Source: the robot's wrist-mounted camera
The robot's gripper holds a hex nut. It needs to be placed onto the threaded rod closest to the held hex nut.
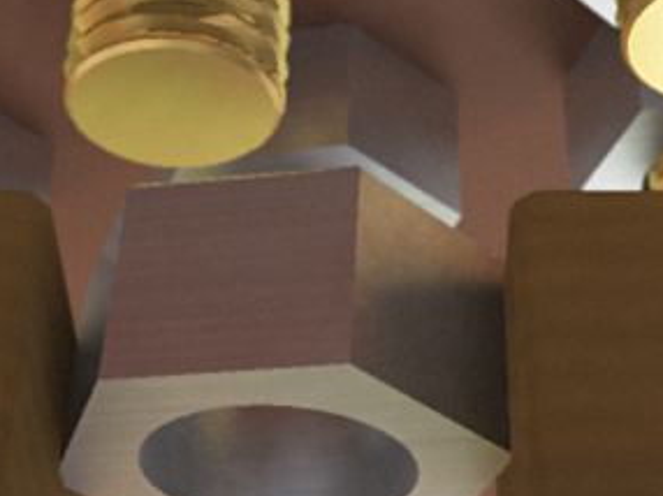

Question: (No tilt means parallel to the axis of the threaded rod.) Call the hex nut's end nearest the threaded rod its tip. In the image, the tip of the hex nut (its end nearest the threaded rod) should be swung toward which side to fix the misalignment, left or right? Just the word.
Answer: left

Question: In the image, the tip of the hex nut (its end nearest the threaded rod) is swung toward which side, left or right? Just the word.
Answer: right

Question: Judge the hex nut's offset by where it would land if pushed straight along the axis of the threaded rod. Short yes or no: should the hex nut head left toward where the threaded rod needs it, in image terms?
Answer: Yes

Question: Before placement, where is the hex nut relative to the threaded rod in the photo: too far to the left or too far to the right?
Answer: It's too far to the right.
